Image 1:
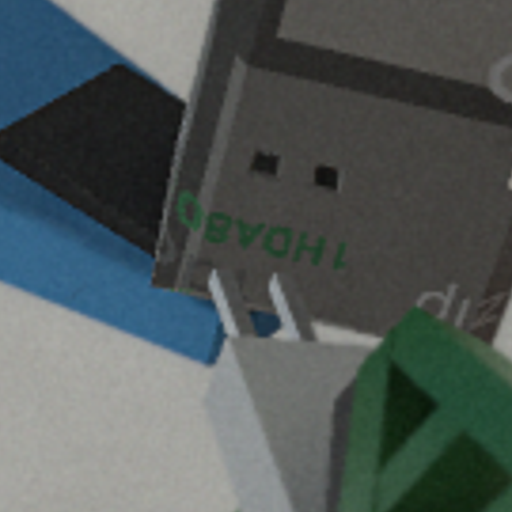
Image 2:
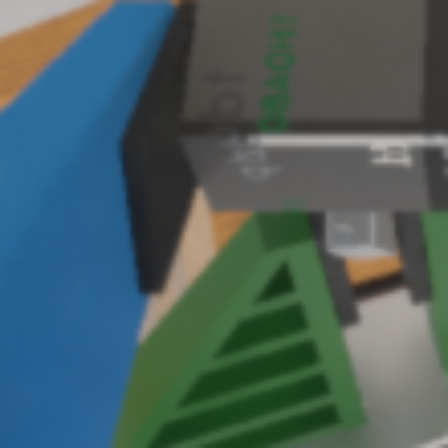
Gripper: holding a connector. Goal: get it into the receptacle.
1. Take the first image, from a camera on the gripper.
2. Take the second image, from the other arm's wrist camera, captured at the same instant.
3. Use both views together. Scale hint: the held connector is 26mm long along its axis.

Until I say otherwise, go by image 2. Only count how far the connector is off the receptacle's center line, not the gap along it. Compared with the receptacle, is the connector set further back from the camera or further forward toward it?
Further forward
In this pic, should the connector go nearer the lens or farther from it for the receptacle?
Farther
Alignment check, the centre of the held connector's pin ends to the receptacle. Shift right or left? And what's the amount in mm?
3.1 mm right
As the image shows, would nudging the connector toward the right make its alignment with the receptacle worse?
No
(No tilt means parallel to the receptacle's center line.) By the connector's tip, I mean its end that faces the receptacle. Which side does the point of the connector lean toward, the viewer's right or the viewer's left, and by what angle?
The viewer's left, 6.7°
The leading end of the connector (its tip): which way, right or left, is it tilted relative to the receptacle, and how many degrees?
Left, 6.7°
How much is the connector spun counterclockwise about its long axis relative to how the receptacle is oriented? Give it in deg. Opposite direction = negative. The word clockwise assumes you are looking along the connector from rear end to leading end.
-4.5
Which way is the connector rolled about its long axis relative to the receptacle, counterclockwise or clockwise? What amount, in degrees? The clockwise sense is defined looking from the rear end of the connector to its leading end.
4.5 degrees clockwise
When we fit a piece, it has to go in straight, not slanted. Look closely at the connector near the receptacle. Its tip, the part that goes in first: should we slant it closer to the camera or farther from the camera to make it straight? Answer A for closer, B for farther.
B
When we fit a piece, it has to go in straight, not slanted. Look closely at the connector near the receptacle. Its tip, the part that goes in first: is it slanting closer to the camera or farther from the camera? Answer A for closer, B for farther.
A
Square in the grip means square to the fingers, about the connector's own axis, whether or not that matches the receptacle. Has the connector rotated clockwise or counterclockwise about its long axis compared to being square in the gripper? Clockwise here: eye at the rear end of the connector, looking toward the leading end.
counterclockwise
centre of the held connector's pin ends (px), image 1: (250, 278)
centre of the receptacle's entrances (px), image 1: (297, 172)
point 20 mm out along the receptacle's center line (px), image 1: (272, 409)
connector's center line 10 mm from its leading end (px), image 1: (298, 402)
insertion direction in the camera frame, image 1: [0.05, -0.62, 0.78]
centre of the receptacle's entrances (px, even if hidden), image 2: (362, 151)
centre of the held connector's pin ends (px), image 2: (336, 199)
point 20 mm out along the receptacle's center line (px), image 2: (381, 239)
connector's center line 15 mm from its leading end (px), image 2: (359, 211)
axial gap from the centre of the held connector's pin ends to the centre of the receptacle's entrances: 6.7 mm
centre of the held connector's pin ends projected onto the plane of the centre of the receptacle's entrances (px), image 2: (328, 167)
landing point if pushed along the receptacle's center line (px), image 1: (259, 206)
